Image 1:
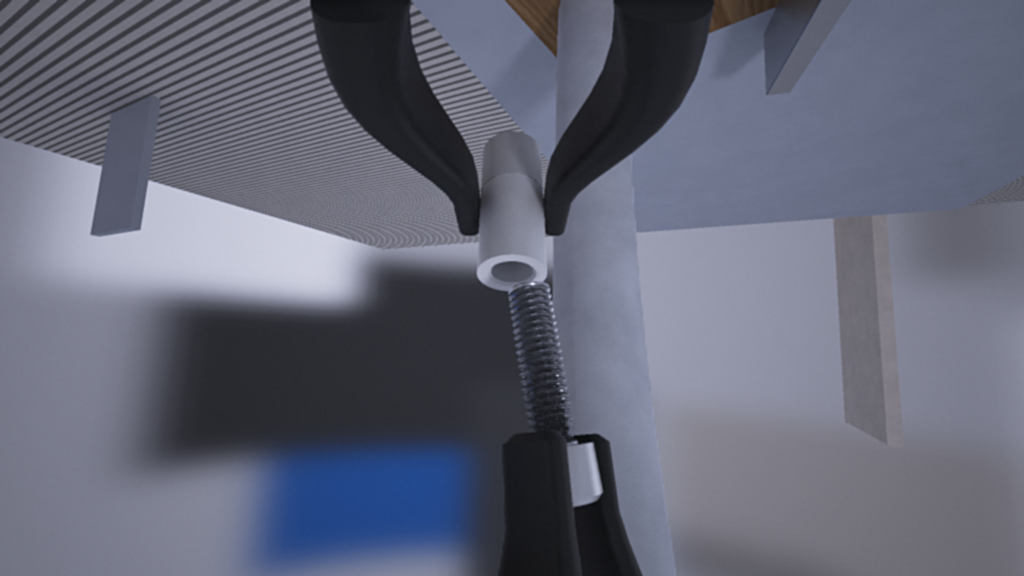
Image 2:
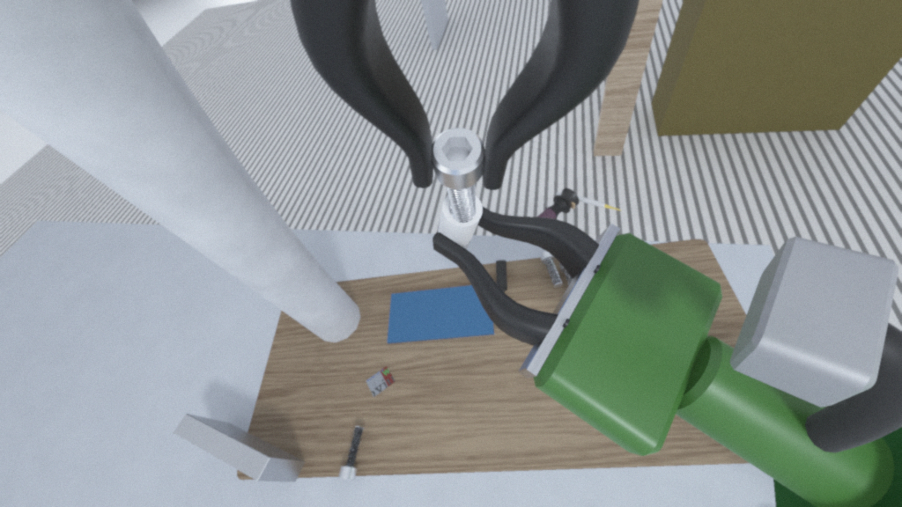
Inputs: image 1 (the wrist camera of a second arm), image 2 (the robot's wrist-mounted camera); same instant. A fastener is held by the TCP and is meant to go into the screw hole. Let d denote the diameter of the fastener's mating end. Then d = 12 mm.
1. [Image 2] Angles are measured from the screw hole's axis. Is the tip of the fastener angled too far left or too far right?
Too far right
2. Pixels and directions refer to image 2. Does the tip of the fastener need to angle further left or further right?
Further left
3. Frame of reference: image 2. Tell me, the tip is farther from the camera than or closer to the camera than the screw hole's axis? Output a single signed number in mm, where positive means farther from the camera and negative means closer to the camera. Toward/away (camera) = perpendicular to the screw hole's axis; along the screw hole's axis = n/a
-5.3
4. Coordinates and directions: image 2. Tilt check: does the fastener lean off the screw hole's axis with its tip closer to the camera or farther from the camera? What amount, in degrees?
5° farther
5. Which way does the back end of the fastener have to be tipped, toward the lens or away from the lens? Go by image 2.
Away from the lens
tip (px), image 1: (528, 289)
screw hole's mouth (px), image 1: (512, 274)
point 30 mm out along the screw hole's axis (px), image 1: (512, 374)
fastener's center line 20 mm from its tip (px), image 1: (540, 359)
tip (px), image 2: (463, 212)
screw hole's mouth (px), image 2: (462, 208)
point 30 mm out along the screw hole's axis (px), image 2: (472, 176)
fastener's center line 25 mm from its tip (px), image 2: (461, 187)
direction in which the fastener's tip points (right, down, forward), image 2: [0.08, 0.29, 0.95]
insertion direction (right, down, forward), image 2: [-0.10, 0.33, 0.94]
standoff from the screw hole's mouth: 6.5 mm
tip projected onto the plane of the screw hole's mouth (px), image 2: (461, 217)
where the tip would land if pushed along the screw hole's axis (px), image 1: (528, 269)
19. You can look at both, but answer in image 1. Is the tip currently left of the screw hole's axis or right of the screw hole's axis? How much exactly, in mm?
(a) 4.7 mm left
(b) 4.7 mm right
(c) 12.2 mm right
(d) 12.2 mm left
b
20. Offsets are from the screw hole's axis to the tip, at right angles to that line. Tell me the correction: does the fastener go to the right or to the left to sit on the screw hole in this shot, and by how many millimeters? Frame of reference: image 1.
To the left, 4.7 millimeters
